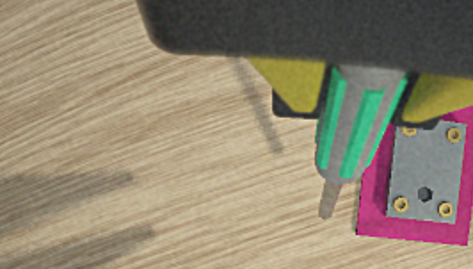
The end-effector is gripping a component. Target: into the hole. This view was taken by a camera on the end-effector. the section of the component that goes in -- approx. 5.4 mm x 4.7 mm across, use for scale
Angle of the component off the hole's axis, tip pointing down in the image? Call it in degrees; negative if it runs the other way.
20

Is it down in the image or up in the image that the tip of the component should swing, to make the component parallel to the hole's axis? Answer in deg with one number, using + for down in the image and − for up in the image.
-20

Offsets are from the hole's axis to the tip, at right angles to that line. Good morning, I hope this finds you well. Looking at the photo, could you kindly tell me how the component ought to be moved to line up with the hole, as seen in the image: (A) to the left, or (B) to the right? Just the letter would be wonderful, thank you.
B

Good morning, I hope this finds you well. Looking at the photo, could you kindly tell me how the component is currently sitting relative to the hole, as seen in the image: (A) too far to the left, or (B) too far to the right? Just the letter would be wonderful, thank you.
A

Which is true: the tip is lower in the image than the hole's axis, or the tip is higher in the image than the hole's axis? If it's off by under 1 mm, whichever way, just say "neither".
Lower

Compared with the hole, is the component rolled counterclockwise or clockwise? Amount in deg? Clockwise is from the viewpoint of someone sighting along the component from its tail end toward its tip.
Hard to tell from this view: somewhere between 11 deg clockwise and 22 deg counterclockwise. I'd look again from closer, or from another side.
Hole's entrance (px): (425, 194)
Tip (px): (324, 213)
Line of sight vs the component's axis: 17 deg

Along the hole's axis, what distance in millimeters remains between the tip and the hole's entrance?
Can't tell exactly from nearly end-on: roughly 16 to 39 mm. A look from the side would settle it.
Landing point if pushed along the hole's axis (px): (321, 209)
